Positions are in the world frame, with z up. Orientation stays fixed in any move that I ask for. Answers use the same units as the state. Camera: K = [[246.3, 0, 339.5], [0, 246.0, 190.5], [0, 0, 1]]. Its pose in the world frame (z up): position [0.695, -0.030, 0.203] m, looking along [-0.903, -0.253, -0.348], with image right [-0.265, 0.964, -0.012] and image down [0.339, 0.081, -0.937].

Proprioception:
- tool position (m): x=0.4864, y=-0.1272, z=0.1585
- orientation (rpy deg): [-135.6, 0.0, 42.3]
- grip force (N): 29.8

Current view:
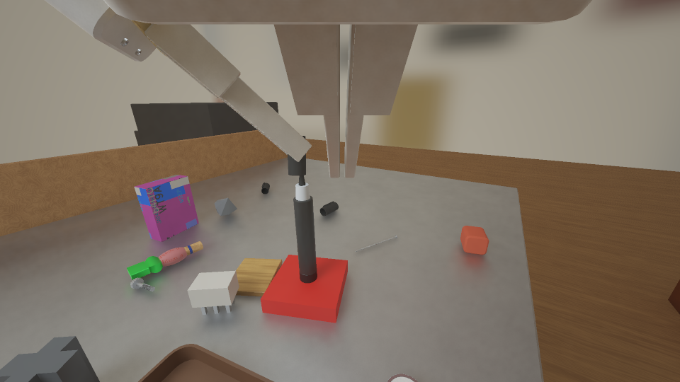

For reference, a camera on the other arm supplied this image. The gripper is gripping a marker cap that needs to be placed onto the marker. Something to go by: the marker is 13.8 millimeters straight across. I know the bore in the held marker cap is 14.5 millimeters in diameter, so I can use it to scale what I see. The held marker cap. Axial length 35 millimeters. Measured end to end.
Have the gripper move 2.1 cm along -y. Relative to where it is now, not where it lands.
x=0.0000, y=-0.0210, z=0.0000
